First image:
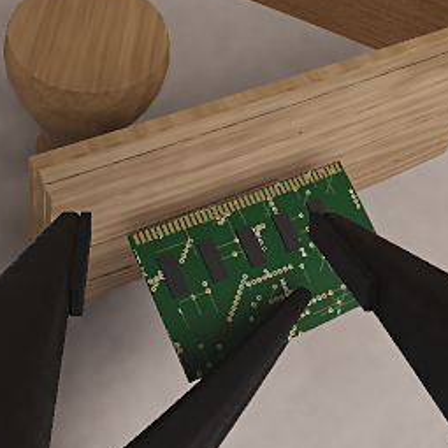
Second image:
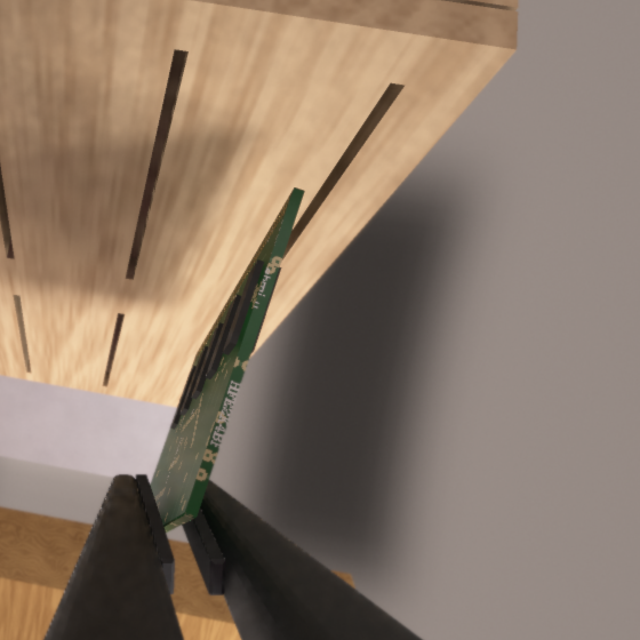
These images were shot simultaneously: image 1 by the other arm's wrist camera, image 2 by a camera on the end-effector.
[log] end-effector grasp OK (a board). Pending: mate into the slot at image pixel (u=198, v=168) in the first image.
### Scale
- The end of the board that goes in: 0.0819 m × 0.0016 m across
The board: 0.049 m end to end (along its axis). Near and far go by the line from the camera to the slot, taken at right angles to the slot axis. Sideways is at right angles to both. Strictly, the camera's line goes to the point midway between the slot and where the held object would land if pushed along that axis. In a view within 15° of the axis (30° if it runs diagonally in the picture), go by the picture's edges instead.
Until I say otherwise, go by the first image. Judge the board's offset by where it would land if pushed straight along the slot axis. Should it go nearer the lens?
Yes

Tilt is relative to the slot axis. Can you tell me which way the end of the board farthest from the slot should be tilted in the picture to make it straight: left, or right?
Right

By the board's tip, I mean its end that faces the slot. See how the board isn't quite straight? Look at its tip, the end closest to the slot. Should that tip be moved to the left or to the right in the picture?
Left

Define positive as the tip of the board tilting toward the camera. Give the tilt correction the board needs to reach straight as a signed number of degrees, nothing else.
-9

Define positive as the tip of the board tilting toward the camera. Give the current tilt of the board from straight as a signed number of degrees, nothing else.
9

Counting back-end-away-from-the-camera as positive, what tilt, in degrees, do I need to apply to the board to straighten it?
-9 degrees

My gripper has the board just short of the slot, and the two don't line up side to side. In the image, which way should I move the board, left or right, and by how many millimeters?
Left, 7.1 mm

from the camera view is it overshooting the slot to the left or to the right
to the right
